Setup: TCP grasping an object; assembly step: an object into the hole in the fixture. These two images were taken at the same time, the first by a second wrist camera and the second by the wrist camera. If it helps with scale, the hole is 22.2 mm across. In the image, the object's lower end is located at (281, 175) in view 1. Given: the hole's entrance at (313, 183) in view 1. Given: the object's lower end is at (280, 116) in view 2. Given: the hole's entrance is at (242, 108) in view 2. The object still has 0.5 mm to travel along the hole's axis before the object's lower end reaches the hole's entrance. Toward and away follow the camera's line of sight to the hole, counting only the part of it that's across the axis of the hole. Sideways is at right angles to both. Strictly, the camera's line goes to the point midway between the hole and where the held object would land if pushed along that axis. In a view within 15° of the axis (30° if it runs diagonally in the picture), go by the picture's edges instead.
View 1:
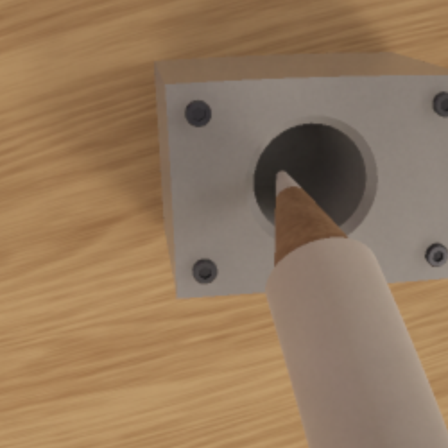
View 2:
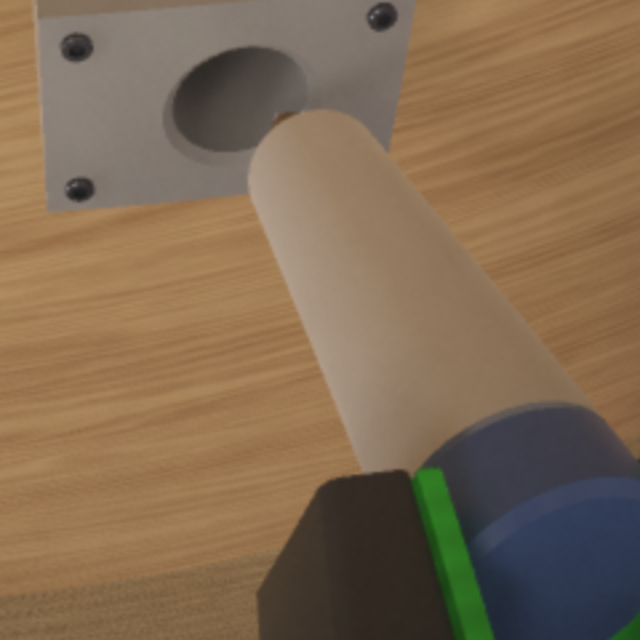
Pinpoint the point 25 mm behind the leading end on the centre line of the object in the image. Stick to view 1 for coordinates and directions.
(319, 272)
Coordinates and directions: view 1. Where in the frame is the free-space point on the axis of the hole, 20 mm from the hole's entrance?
(343, 216)
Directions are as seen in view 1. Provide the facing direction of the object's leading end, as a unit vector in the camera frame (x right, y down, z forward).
[-0.07, -0.71, 0.70]
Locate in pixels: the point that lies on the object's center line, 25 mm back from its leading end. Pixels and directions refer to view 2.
(312, 169)
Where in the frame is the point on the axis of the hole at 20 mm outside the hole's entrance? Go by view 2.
(268, 197)
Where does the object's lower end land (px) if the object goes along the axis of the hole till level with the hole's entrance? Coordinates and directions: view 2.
(279, 114)
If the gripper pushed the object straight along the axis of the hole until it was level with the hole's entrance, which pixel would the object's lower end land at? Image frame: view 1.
(280, 174)
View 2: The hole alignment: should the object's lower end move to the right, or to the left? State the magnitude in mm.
5.3 mm left
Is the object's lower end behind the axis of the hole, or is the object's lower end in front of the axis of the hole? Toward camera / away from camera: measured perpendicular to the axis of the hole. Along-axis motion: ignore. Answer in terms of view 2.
Behind
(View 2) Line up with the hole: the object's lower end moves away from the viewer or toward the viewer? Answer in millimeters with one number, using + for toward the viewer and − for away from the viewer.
3.8
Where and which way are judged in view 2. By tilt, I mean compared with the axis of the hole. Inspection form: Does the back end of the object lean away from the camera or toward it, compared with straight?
The back end leans 24.0° toward the camera.
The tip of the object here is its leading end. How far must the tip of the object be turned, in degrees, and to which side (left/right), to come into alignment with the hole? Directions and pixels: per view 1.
5.1 degrees, right
